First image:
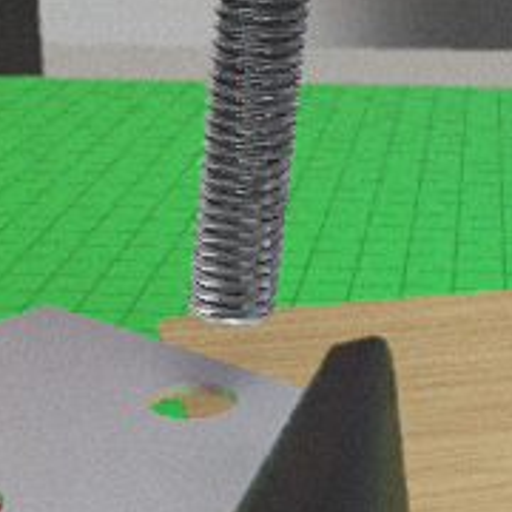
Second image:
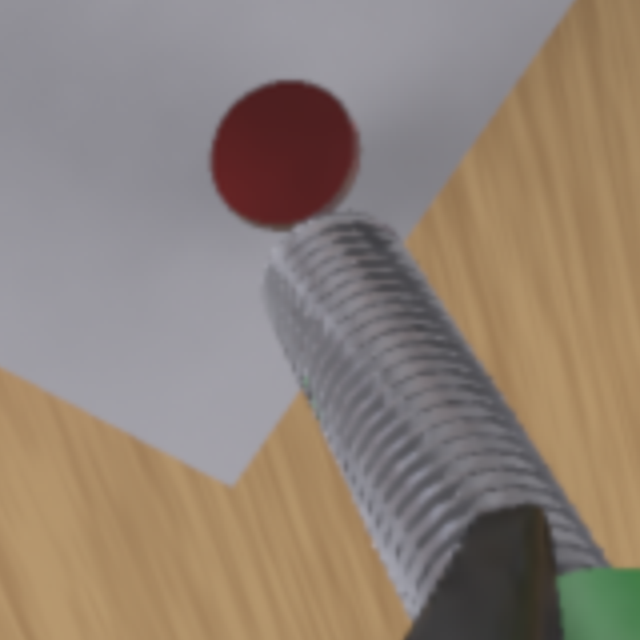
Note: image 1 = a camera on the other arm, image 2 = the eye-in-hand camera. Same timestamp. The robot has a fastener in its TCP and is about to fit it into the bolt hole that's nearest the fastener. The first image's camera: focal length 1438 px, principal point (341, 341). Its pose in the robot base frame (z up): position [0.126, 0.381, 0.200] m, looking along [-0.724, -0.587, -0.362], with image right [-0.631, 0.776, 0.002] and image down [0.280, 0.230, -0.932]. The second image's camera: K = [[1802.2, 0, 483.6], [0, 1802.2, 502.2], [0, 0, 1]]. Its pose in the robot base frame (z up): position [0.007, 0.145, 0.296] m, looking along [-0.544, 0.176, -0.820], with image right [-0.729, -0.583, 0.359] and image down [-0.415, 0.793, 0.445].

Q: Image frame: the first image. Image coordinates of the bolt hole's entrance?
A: (192, 400)

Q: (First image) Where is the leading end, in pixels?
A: (231, 309)

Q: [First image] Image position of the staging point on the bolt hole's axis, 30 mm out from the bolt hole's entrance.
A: (187, 274)

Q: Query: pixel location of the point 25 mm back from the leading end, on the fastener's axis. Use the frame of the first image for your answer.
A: (242, 202)

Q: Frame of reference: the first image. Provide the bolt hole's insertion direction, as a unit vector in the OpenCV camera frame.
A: [0.00, 0.93, 0.36]

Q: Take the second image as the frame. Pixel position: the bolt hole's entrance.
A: (286, 157)

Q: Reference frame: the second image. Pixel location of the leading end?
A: (335, 279)

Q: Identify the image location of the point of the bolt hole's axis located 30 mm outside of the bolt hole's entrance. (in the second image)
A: (354, 229)

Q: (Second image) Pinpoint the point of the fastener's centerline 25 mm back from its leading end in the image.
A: (391, 380)

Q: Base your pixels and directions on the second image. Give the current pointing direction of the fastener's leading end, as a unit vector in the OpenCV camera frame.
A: [-0.32, -0.56, 0.77]

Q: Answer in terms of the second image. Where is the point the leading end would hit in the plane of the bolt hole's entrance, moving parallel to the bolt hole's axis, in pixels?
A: (288, 224)

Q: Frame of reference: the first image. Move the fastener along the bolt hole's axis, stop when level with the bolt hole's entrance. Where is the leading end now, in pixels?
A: (233, 400)

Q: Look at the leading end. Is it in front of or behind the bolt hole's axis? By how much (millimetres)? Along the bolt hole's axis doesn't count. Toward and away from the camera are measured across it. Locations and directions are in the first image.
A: 1 mm in front

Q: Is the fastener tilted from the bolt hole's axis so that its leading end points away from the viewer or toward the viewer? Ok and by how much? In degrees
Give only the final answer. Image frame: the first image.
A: 3 degrees away

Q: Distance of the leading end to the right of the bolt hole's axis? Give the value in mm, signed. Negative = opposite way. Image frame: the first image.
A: 9

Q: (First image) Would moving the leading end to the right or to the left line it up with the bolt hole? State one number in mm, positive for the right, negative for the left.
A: -9

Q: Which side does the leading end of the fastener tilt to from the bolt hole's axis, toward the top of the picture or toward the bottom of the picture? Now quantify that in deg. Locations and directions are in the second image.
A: 7 degrees up

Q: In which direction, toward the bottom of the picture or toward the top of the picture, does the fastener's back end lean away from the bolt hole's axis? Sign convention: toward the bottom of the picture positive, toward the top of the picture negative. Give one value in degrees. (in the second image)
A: 7
